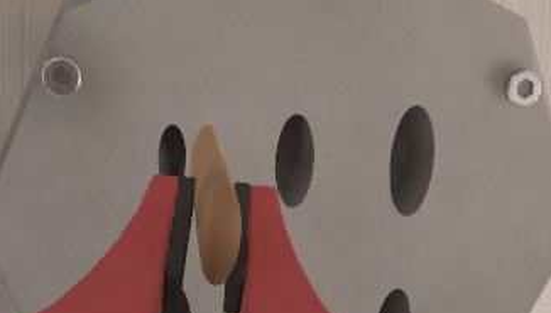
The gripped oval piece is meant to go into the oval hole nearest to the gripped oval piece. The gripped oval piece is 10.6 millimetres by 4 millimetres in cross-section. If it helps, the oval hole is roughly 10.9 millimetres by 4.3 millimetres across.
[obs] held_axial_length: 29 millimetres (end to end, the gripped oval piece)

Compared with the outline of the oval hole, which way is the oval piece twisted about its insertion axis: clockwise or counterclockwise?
It's twisted clockwise.

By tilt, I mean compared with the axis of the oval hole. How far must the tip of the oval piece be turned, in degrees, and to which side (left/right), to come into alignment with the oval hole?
3 degrees, right

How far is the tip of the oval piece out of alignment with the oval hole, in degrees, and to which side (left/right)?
3 degrees, left

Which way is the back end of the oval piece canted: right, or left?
It's canted right.

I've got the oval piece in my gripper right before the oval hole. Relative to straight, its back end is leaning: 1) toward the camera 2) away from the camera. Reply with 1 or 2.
1

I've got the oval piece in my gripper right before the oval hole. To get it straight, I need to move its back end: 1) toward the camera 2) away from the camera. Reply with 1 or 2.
2

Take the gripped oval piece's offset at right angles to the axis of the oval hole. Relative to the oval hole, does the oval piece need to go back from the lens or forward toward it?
Back from the lens, 3.0 mm.

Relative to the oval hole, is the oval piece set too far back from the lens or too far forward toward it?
Too far forward toward the lens, 3.0 mm.

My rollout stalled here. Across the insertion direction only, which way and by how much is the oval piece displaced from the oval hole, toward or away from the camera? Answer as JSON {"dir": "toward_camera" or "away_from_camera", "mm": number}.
{"dir": "toward_camera", "mm": 3.0}

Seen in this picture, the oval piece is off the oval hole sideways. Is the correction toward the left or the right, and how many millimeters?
Toward the left, 4.8 mm

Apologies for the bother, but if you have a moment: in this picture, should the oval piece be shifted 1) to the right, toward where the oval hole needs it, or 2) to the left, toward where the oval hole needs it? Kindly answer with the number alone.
2
